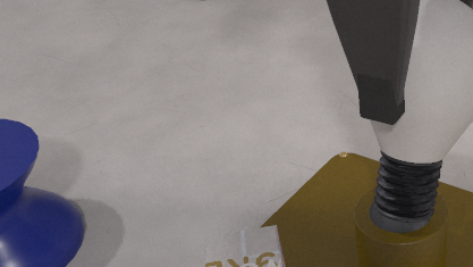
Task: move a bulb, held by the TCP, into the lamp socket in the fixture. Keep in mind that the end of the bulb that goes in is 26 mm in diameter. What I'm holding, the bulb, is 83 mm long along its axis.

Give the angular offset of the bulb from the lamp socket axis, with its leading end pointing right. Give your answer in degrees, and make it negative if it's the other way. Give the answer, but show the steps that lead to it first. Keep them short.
Leading end at x=403, y=209
50 mm back along its center line: x=421, y=89
If it were straight, that would be at x=401, y=103
The difference has a component of 21.3 px right
At about 2.73 px/mm, that's 21.3 / 2.73 = 7.8 mm
Its top leans asin(7.8 / 50) = 9° that way, so its leading end points left
=> -9
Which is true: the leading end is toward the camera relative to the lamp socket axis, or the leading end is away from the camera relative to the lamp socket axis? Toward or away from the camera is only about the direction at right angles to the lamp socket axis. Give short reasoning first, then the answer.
Leading end at x=403, y=209, lamp socket at x=400, y=211
Gap along the axis ≈ 4.7 mm
Pushed straight in, it lands at x=403, y=217
Its miss has a component of 6.9 px toward the camera
Scale that way ≈ 1.57 px/mm
Offset = 6.9 / 1.57 = 4.4 mm
=> toward
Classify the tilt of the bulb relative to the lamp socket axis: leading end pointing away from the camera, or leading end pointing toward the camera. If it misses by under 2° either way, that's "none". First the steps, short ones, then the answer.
If it were straight, the bulb would be seen about 49° from end-on
It's seen about 65° from end-on
Its top leans 65 - 49 = 16° away from the camera, so its leading end points toward the camera
=> toward
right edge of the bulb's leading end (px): x=431, y=212
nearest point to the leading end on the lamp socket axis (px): x=400, y=202
